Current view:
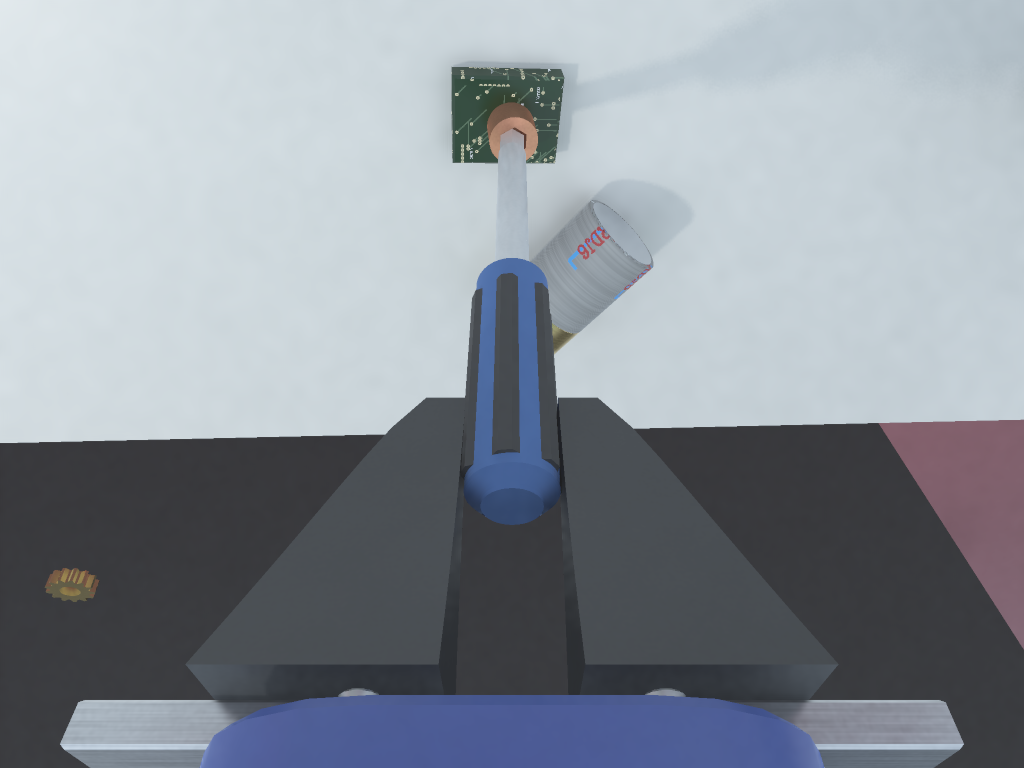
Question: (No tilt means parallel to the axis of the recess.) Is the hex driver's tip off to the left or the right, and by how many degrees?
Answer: The right, 5°
